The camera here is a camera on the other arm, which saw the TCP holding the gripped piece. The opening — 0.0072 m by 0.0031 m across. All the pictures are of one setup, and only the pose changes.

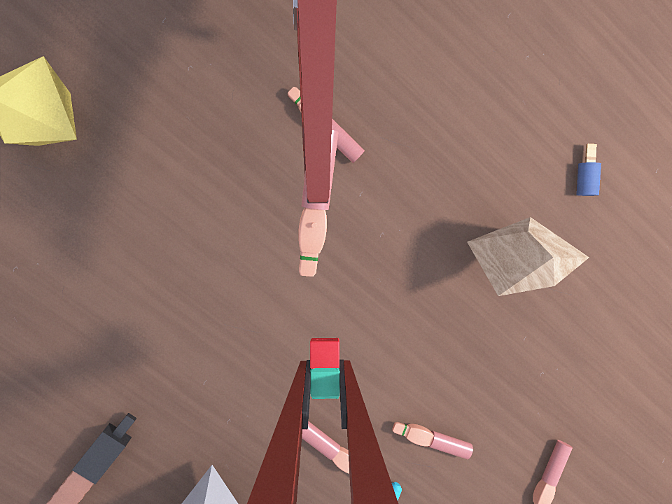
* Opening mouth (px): [324, 339]
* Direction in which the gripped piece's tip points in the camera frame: [-0.13, 0.97, 0.21]

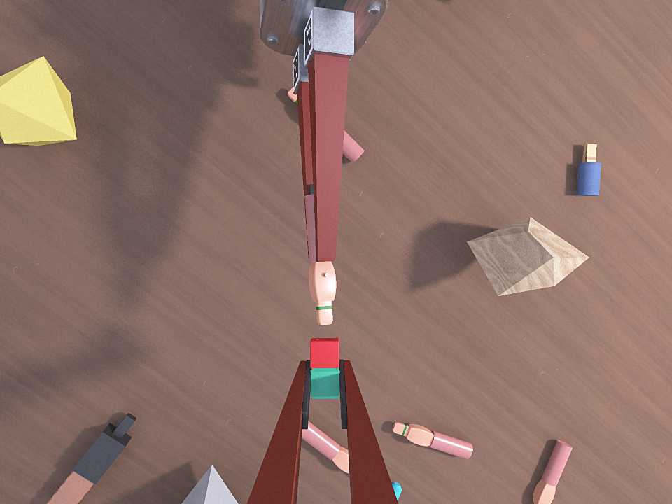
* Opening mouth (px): [324, 339]
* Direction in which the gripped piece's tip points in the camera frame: [0.07, 0.99, -0.08]

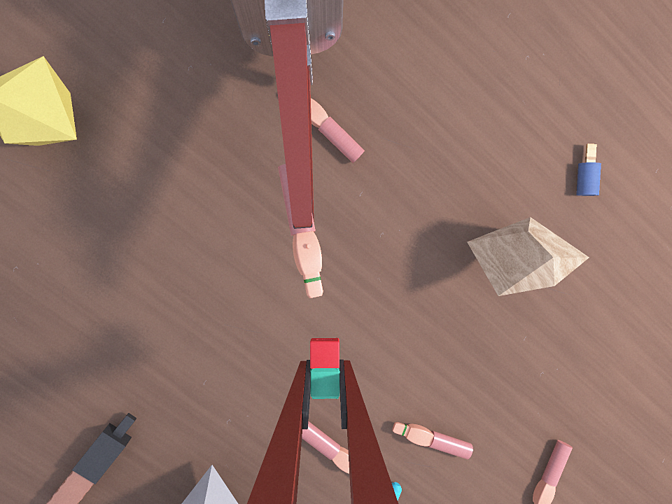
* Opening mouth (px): [324, 339]
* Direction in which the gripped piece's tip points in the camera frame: [0.19, 0.98, -0.03]

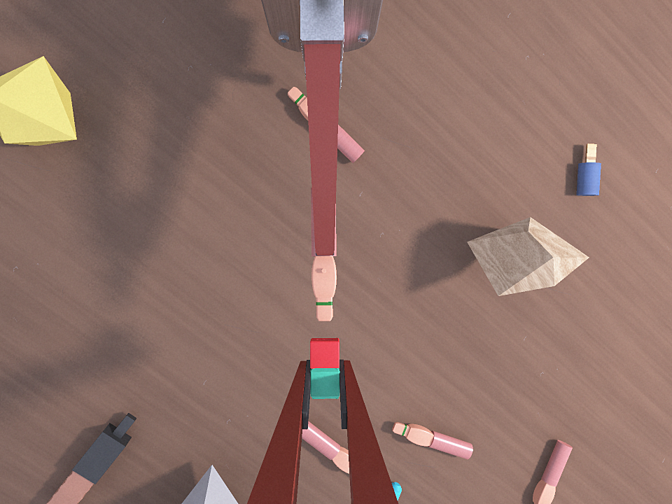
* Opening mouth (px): [324, 339]
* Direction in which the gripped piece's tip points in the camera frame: [0.01, 1.00, -0.03]

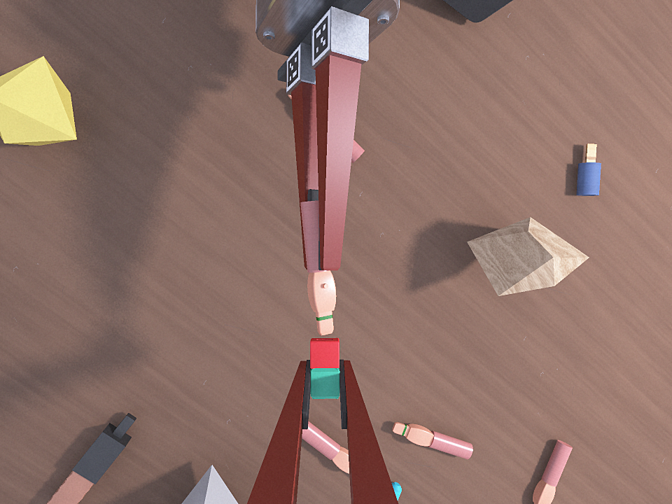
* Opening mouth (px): [324, 339]
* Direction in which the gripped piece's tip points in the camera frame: [0.10, 0.99, 0.08]

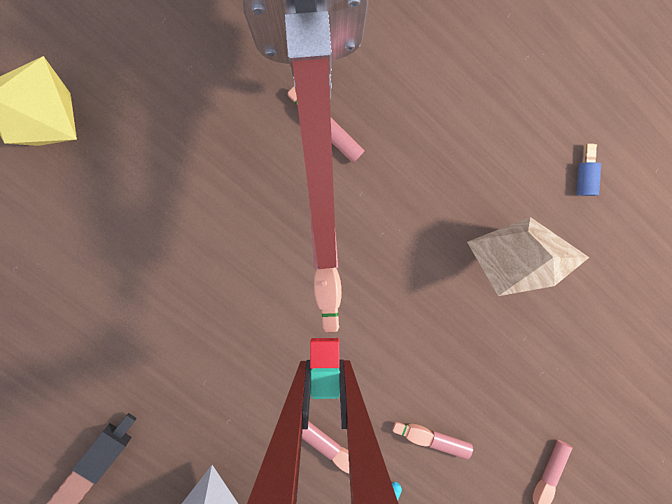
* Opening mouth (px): [324, 339]
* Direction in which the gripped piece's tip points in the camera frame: [0.08, 1.00, -0.01]

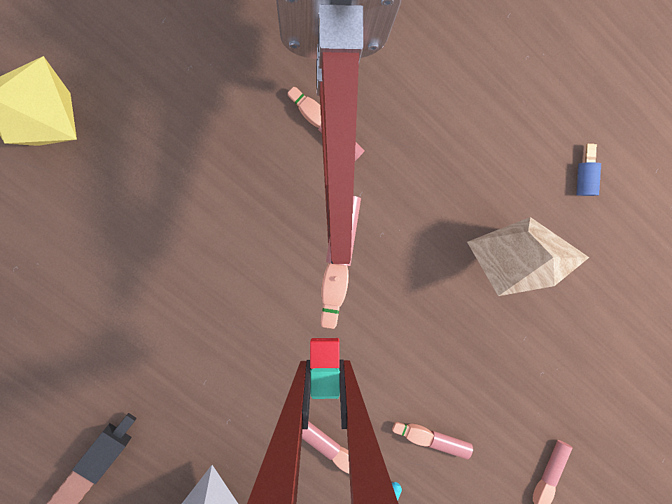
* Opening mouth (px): [324, 339]
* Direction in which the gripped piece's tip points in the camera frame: [-0.16, 0.99, -0.02]

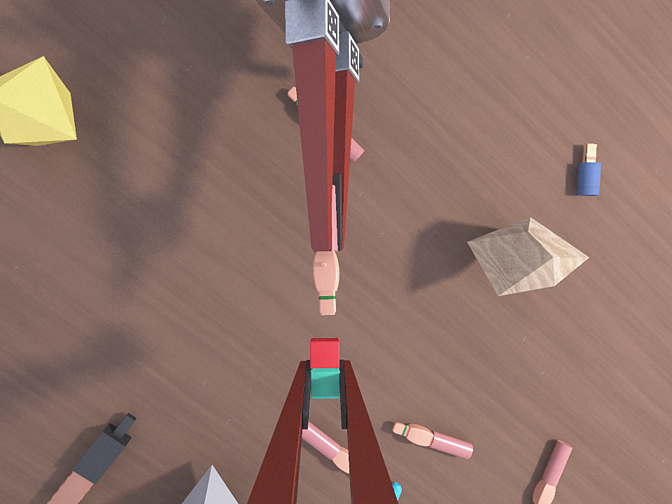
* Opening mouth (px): [324, 339]
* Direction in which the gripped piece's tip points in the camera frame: [0.04, 0.99, -0.16]
